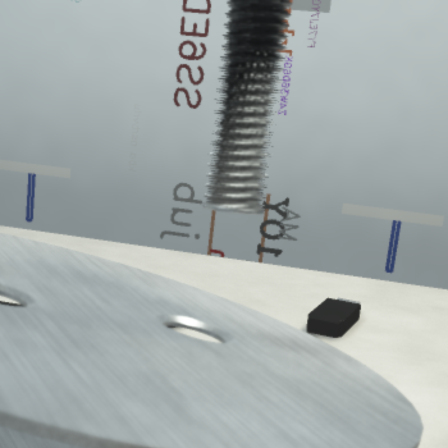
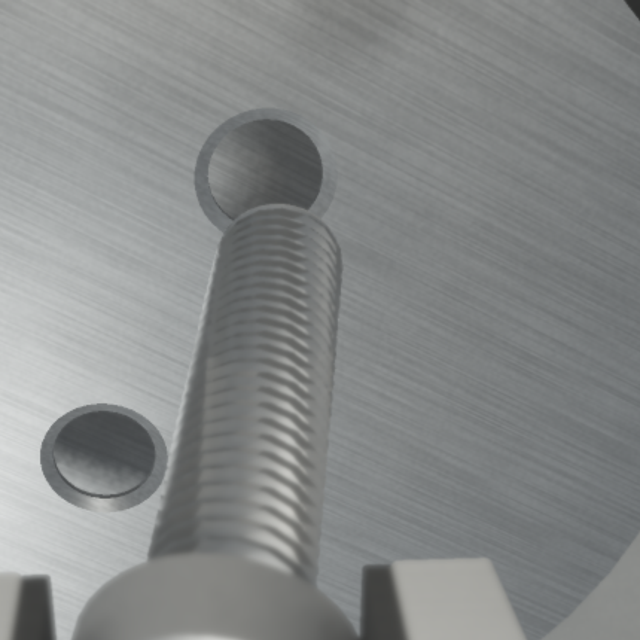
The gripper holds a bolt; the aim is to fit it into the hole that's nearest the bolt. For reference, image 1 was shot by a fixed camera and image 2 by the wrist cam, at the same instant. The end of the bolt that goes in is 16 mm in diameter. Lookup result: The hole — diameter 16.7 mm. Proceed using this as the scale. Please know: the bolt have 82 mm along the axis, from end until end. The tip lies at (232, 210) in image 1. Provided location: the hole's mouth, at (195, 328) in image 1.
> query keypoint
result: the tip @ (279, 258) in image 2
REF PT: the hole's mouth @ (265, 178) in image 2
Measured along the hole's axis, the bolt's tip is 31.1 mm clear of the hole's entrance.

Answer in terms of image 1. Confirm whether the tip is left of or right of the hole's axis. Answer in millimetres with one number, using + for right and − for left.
0.5
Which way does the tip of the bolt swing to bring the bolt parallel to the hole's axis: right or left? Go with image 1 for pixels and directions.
Left
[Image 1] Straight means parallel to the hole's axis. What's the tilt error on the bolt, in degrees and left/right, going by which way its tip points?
9.2° right
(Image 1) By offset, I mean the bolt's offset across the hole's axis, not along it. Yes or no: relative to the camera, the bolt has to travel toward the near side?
Yes
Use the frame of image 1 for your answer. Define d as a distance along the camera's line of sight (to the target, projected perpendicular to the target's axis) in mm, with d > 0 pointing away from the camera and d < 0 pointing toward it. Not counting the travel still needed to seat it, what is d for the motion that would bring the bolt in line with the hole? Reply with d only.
-0.9
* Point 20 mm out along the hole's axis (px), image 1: (217, 253)
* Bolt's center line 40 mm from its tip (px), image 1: (254, 45)
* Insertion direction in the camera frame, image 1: [-0.27, 0.94, 0.19]
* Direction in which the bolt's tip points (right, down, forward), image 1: [-0.11, 0.98, 0.18]
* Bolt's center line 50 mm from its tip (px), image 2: (241, 509)
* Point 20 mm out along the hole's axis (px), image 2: (274, 231)
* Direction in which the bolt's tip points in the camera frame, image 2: [0.12, -0.59, 0.80]
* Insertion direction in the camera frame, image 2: [-0.01, -0.52, 0.86]
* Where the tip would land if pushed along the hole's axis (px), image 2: (265, 171)
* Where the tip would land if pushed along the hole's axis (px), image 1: (197, 328)
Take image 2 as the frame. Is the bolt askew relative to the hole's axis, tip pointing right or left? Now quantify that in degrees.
Right, 8.4°
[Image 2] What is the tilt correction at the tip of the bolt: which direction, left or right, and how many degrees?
Left, 8.4°
